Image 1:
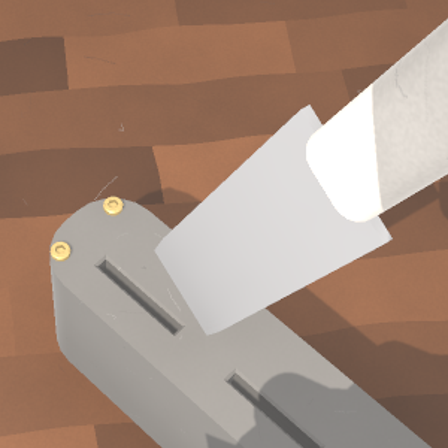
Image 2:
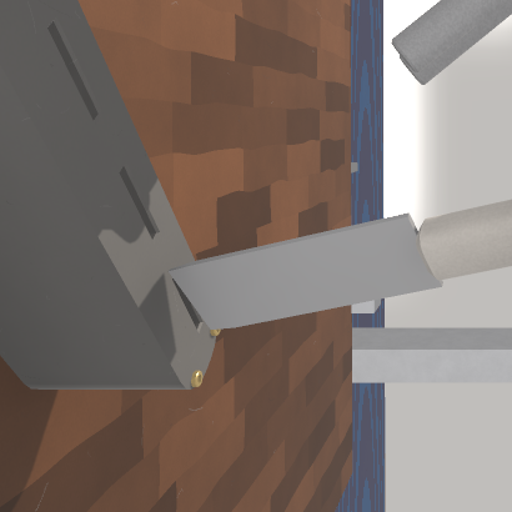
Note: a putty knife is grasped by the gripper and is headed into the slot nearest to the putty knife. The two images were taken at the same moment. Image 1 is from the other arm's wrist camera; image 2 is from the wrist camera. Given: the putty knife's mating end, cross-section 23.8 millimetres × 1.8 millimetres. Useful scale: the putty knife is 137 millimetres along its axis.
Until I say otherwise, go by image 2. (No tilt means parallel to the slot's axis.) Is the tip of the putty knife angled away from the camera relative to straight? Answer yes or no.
yes
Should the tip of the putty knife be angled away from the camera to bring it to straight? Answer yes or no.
no
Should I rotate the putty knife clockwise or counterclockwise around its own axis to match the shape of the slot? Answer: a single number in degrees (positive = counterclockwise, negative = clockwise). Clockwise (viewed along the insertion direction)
11
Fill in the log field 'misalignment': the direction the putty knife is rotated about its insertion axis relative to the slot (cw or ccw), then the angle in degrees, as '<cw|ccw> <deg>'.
cw 11
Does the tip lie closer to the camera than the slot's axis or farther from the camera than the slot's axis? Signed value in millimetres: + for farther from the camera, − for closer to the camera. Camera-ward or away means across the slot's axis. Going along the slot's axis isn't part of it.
-9.5
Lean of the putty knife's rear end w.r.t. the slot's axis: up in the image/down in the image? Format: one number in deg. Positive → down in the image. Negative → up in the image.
-10
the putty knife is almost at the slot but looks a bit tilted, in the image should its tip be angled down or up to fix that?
its tip should be angled up.
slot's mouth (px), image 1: (139, 294)
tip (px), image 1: (182, 292)
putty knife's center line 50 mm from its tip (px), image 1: (281, 221)
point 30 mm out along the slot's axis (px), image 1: (146, 226)
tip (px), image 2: (190, 300)
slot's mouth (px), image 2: (188, 301)
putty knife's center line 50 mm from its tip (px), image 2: (349, 266)
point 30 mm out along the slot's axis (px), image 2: (290, 301)
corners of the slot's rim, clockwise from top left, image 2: (177, 271), (201, 322), (198, 330), (173, 279)
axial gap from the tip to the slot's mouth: 4.8 mm
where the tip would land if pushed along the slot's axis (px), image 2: (173, 300)
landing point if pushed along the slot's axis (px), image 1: (180, 301)
